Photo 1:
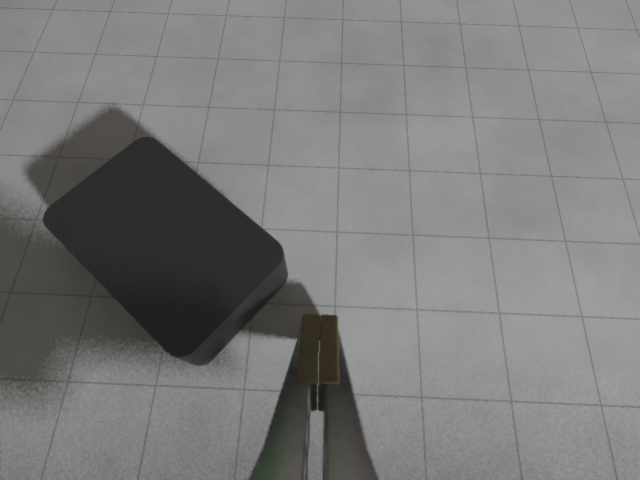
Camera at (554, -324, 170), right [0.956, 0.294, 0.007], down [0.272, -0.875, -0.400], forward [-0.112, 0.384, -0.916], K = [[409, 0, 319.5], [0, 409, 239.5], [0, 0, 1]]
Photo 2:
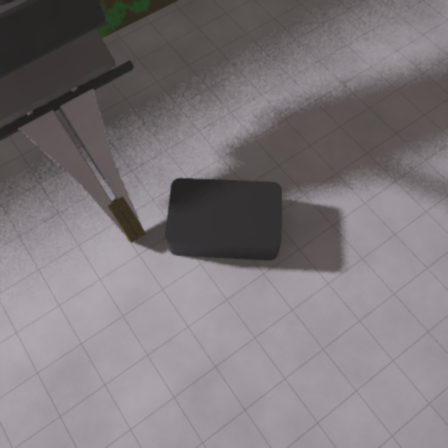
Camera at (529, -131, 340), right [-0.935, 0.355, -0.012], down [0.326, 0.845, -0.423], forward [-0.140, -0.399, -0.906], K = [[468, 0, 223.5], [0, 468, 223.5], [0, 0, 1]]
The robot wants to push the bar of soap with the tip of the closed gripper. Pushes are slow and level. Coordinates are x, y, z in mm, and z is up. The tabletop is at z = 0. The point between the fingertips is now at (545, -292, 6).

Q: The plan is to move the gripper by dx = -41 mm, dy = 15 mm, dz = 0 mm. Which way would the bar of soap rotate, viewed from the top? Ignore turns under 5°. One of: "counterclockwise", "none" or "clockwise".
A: counterclockwise

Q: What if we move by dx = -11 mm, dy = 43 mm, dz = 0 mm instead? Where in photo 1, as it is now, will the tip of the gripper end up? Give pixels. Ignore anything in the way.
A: (324, 227)

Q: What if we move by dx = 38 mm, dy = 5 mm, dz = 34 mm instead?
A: (440, 326)
